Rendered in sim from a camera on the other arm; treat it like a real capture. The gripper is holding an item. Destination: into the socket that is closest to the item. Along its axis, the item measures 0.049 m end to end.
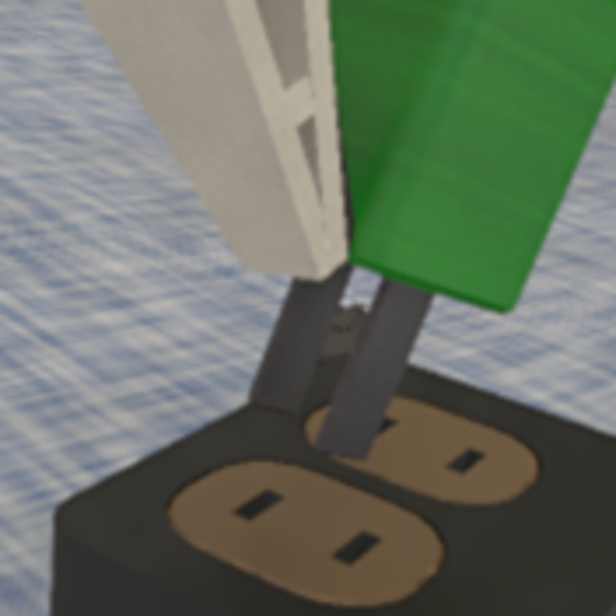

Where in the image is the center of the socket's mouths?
(306, 525)
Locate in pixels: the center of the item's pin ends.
(303, 431)
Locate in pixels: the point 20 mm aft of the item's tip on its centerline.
(376, 251)
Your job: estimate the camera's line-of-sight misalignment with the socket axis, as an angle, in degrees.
59.7 deg
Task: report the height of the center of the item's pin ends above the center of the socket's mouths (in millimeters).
10.8 mm
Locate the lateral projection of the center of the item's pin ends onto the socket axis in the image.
(321, 437)
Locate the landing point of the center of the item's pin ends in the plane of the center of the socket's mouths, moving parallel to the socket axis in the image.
(290, 519)
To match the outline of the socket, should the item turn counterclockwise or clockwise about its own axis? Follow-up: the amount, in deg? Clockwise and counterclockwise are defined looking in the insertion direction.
counterclockwise, 24.7 deg
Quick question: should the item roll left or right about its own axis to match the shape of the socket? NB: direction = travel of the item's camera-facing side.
right
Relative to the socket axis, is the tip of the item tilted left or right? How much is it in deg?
left, 12.7 deg
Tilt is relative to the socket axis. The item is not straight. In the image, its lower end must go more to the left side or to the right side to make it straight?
right
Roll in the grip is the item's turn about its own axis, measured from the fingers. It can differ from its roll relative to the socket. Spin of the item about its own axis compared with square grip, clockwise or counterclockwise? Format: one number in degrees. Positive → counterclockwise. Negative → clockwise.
-28.1
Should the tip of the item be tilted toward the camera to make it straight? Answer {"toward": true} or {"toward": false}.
{"toward": false}
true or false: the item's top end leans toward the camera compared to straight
false
